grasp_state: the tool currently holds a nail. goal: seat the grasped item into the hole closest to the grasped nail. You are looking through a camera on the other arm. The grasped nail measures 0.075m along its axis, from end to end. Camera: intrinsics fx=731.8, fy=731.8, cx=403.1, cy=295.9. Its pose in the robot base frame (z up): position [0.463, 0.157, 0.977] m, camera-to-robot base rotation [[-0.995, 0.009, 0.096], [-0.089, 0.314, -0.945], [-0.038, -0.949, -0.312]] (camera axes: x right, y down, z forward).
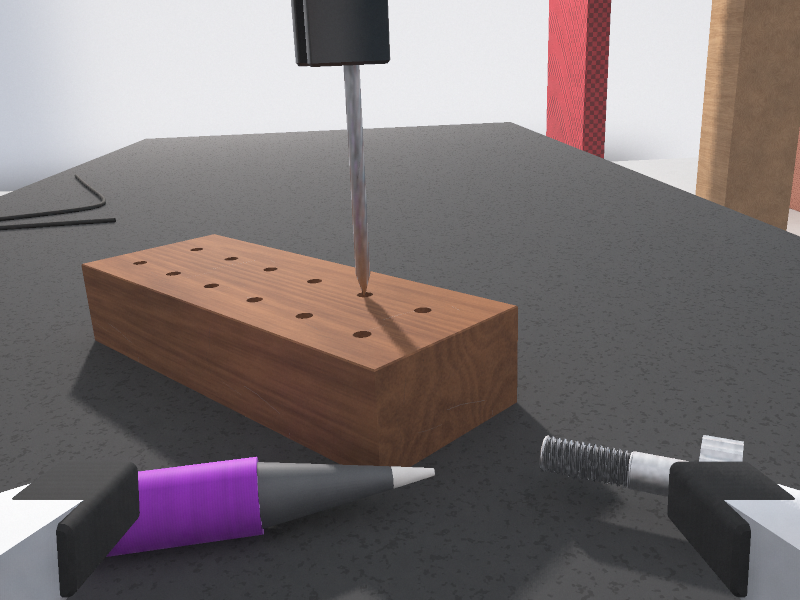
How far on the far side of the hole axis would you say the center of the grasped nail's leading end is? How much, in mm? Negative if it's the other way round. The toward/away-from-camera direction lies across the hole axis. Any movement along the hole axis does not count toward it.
-0.5
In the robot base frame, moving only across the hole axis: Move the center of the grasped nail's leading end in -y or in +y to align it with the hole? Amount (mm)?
0.5 mm -y
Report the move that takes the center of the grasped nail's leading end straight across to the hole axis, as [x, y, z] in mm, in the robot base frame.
[-0.1, -0.5, 0.0]
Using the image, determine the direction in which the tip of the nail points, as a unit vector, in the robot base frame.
[0.00, -0.01, -1.00]
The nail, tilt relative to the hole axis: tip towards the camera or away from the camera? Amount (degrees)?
1° away
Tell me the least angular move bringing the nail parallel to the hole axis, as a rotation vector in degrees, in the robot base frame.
[1, 0, 0]
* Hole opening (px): (364, 294)
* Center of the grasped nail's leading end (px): (364, 294)
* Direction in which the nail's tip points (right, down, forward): [0.04, 0.95, 0.32]
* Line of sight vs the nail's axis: 71°
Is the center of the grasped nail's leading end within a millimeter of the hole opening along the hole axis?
Yes
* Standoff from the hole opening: 0.2 mm
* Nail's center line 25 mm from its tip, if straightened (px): (359, 208)
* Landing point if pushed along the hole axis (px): (364, 295)
